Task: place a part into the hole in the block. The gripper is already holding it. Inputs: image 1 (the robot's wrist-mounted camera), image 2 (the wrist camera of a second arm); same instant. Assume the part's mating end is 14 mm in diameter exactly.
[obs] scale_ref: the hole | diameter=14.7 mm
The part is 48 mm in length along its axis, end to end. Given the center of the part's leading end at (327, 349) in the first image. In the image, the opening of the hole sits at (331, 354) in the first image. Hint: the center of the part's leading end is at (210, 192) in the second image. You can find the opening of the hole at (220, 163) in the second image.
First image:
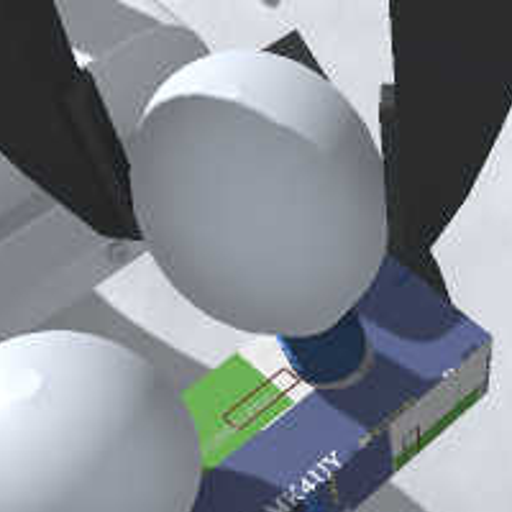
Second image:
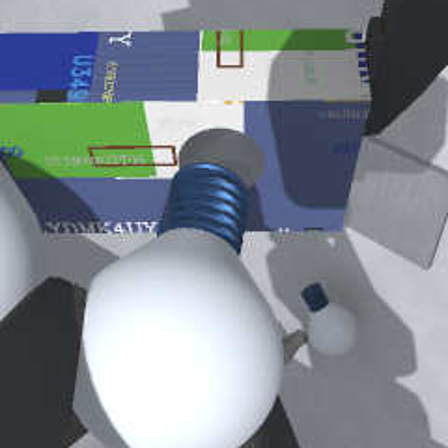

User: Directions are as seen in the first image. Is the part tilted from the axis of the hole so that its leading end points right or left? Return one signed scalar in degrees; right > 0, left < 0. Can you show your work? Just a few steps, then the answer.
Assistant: Leading end at (327, 349)
30 mm back along its center line: (271, 217)
If it were straight, that would be at (296, 200)
The difference has a component of 28.3 px left
At about 7.63 px/mm, that's 28.3 / 7.63 = 3.7 mm
Its back end leans asin(3.7 / 30) = 7° that way, so its leading end points right
=> 7
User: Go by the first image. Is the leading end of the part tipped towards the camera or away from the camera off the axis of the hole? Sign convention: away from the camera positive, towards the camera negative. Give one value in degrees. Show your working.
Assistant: Leading end at (327, 349)
30 mm back along its center line: (271, 217)
If it were straight, that would be at (296, 200)
The difference has a component of 12.2 px towards the camera
At about 5.8 px/mm, that's 12.2 / 5.8 = 2.1 mm
Its back end leans asin(2.1 / 30) = 4° that way, so its leading end points away from the camera
=> 4
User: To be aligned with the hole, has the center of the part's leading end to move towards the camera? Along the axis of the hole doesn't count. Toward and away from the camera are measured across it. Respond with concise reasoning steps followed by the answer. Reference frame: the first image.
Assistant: The first image: leading end at (327, 349), hole at (331, 354)
The second image: leading end at (210, 192), hole at (220, 163)
Let g be the gap along the axis, d the offset away from the first image's camera, and s the offset to the right in the first image
s ≈ -0.5 mm
In the first image it looks 0.9 mm out along the axis: 0.63 g + 0.78 d = 0.9
In the second image it looks 4.6 mm out along the axis: 0.69 g - 0.62 d + 0.37 s = 4.6
Solving: g = 4.6 mm, d = -2.6 mm
=> no
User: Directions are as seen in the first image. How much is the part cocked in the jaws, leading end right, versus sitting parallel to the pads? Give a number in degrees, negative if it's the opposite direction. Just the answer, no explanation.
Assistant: 6
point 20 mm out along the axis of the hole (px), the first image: (314, 268)
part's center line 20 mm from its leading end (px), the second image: (189, 289)
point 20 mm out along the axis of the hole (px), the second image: (219, 259)
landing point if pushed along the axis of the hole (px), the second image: (210, 172)
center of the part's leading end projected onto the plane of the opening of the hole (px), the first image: (331, 366)
